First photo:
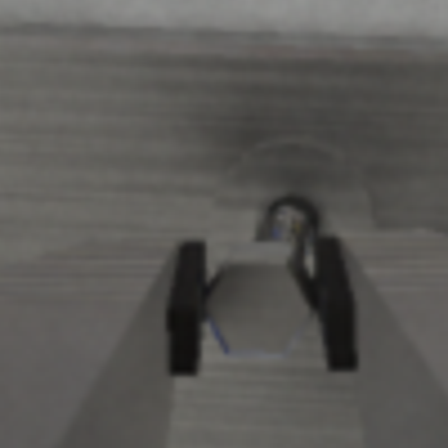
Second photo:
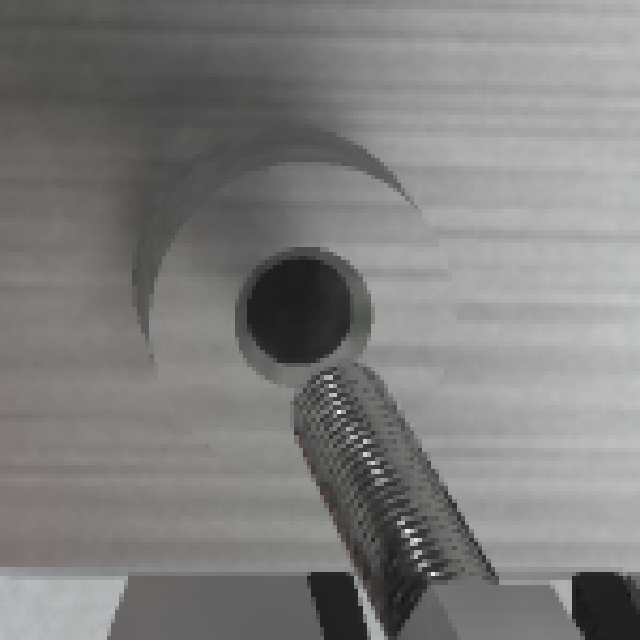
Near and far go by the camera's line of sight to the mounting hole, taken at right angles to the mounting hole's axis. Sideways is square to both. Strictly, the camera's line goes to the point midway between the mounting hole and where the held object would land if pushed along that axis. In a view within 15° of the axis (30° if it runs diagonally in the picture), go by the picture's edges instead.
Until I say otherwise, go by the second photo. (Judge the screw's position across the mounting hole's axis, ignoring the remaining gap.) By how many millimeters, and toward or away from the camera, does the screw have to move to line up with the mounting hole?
0.9 mm toward the camera.
